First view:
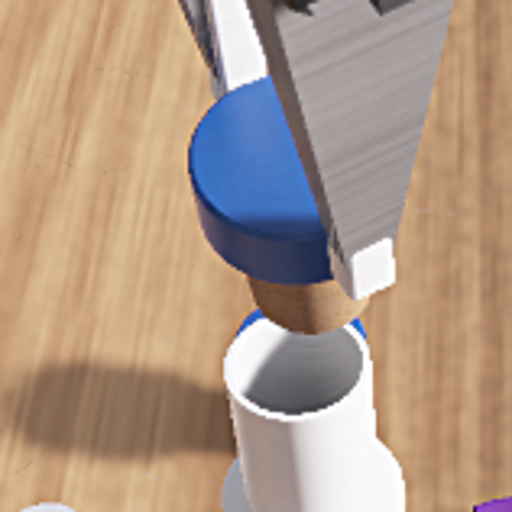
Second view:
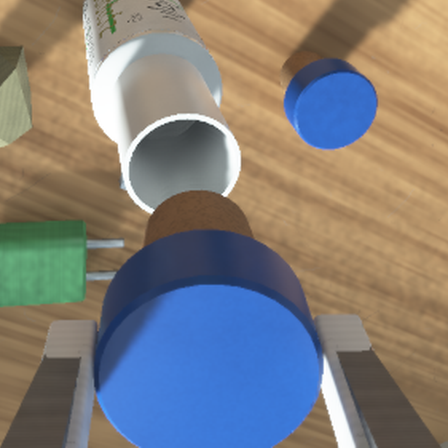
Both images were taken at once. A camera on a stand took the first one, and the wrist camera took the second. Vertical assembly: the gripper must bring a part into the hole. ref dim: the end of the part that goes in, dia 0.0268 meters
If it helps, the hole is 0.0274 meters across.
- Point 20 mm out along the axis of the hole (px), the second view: x=198, y=214
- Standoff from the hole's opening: 22 mm
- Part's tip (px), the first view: x=312, y=283
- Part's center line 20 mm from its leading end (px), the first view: x=304, y=223
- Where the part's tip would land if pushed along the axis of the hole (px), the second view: x=180, y=185
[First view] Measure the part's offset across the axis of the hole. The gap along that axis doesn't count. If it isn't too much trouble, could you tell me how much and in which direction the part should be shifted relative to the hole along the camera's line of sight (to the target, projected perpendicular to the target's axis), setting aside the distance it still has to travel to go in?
2 mm toward the camera
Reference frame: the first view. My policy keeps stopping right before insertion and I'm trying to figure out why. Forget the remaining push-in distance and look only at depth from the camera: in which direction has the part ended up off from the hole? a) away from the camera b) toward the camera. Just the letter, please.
a
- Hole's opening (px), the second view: x=182, y=168
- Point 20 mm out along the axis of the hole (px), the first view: x=289, y=297
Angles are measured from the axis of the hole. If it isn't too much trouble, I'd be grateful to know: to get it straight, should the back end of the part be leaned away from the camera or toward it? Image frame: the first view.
Away
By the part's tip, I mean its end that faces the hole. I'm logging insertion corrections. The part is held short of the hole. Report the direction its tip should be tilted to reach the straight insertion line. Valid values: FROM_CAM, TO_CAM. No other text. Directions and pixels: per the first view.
TO_CAM
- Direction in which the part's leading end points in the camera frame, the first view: [0.03, 0.47, 0.88]
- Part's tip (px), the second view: x=197, y=238
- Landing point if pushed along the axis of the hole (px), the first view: x=319, y=356
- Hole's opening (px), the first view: x=297, y=364
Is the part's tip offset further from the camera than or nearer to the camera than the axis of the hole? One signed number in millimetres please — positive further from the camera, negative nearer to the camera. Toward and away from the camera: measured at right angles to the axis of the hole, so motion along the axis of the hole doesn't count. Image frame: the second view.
5
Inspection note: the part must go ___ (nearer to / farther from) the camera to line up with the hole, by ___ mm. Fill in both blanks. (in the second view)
Nearer to, 5 mm
